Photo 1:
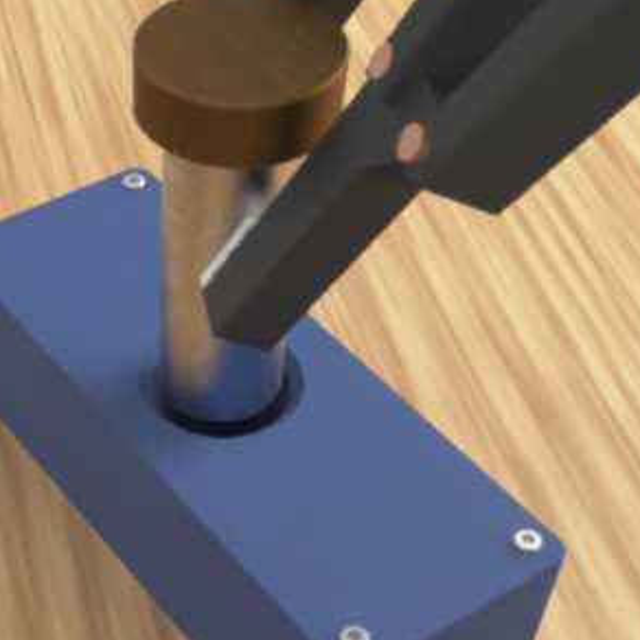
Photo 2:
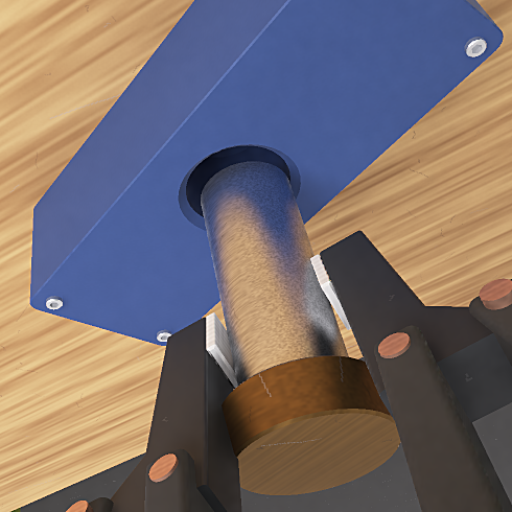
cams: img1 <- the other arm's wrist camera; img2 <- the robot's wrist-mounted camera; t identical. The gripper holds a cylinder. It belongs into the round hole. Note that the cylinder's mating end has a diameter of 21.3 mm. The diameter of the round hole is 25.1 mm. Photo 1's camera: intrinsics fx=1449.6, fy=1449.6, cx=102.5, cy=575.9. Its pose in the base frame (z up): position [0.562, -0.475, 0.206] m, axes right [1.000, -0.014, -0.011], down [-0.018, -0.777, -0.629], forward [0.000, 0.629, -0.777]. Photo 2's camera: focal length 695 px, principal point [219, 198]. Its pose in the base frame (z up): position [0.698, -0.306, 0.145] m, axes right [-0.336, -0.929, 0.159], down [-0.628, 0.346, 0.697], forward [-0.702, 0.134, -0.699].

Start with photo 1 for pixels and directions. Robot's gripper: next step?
It's lined up and straight, so push it straight in.
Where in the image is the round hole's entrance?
[220, 378]
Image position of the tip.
[218, 377]
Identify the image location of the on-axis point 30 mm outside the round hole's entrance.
[230, 239]
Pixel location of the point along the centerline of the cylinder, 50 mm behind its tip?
[235, 127]
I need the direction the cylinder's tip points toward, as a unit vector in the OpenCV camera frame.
[0.01, 0.63, 0.78]
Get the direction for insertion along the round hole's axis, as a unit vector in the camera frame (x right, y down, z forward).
[0.01, 0.63, 0.78]
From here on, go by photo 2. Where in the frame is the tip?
[245, 195]
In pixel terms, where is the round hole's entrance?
[240, 192]
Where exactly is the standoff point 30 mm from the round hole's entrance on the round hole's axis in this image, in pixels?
[266, 294]
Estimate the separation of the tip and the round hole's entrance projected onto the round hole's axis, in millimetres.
1 mm
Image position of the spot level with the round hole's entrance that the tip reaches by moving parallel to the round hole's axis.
[244, 191]
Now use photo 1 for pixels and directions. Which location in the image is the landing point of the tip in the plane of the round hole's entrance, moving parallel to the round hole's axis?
[218, 383]
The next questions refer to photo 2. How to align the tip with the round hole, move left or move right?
Left
